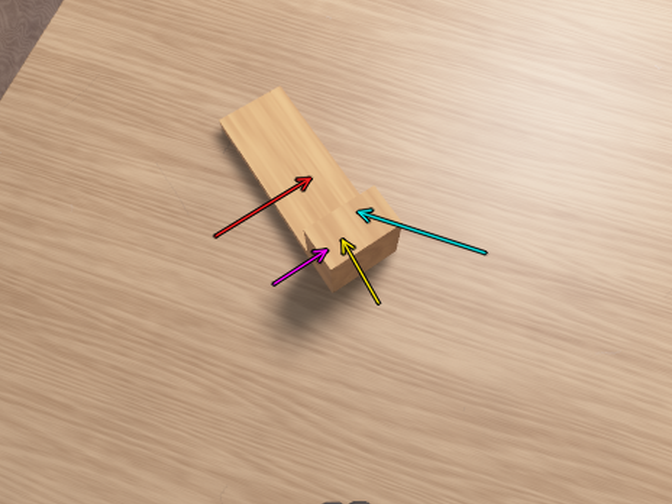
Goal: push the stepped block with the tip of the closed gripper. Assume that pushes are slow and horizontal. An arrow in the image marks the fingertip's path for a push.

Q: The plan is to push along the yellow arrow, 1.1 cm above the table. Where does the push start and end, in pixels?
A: From (378, 303) to (342, 240)

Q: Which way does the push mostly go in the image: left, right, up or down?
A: up

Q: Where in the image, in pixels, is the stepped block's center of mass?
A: (324, 205)

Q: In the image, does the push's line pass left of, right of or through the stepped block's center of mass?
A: Through it

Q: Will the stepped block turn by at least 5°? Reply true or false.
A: false
